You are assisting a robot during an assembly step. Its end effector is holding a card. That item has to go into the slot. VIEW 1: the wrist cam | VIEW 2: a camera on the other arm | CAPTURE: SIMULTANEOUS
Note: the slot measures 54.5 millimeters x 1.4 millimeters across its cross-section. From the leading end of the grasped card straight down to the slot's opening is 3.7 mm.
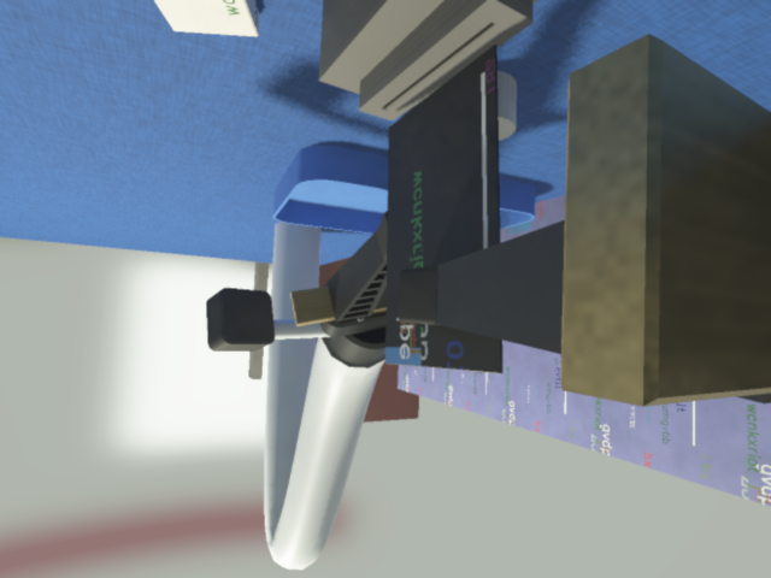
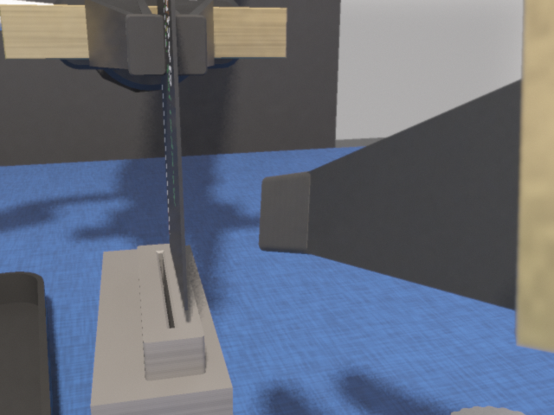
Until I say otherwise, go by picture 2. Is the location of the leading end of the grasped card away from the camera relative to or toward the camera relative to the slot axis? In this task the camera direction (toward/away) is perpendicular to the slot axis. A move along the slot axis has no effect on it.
Toward
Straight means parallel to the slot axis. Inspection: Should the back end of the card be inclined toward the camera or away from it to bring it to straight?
The back end should be inclined 3° toward the camera.
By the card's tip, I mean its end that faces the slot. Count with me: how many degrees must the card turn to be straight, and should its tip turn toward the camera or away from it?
3 degrees, away from the camera.
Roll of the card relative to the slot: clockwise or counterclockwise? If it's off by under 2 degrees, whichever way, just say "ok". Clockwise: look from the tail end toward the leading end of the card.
ok
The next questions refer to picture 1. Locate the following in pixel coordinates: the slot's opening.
[429, 74]
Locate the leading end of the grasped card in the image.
[433, 92]
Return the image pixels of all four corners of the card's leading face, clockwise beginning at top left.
[390, 125], [490, 46], [493, 47], [392, 126]
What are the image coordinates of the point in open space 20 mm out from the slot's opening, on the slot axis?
[427, 137]
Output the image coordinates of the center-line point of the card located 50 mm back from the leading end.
[433, 247]
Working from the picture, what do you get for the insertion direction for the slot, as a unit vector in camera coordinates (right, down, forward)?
[0.04, -1.00, 0.07]
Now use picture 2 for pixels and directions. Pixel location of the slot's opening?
[165, 283]
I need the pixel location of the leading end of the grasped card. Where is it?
[177, 274]
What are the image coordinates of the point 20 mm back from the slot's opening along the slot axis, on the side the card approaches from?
[162, 220]
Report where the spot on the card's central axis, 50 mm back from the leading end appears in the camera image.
[169, 102]
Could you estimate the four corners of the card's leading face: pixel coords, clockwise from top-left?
[169, 248], [172, 248], [187, 308], [184, 308]
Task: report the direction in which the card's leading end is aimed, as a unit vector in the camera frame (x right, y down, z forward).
[0.00, 0.97, 0.24]
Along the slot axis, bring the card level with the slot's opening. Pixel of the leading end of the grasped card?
[178, 286]
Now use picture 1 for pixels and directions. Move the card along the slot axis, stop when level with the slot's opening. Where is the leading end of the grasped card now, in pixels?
[434, 81]
